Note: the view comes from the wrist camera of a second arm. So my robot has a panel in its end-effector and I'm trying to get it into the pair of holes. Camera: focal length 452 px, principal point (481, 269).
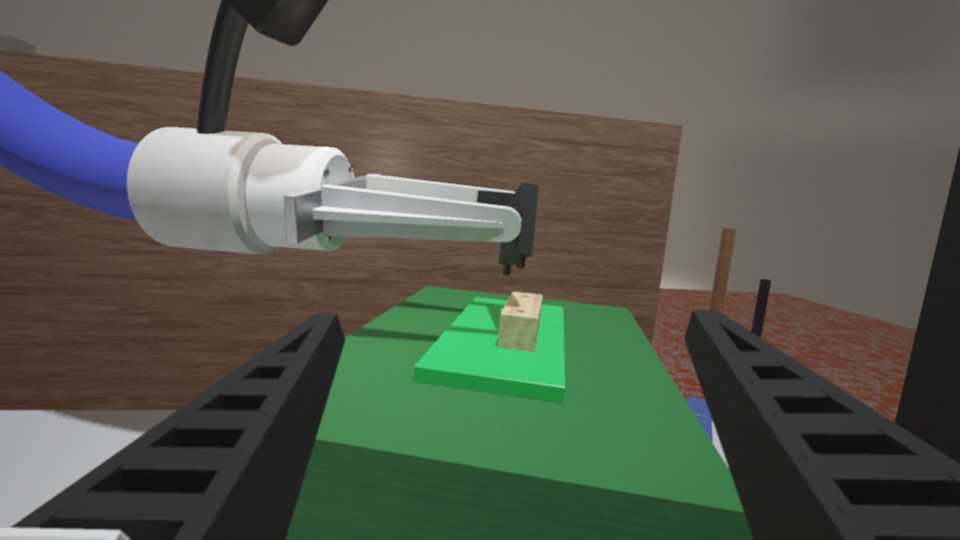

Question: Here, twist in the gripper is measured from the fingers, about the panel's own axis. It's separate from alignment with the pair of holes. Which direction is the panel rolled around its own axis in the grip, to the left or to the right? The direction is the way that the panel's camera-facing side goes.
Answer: Right
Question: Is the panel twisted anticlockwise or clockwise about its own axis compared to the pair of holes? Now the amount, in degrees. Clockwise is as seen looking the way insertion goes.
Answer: 16° anticlockwise
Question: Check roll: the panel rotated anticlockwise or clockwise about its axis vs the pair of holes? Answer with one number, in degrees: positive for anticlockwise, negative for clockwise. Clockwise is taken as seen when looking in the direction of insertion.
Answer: +16
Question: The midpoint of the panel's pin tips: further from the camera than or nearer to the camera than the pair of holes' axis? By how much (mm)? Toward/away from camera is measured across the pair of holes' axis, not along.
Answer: Unclear from this view: probably between 6.0 mm nearer and 5.0 mm further. I'd look again from closer, or from another side.
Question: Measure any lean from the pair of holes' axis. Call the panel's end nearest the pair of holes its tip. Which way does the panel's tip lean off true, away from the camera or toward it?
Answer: Toward
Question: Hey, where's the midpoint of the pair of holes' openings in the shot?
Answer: (523, 303)
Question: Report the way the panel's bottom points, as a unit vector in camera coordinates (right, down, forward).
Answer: [-0.10, 0.99, -0.12]
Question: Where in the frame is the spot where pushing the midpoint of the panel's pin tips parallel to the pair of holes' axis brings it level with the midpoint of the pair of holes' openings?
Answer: (510, 301)
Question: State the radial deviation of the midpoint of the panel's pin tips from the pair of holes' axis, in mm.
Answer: 7.8
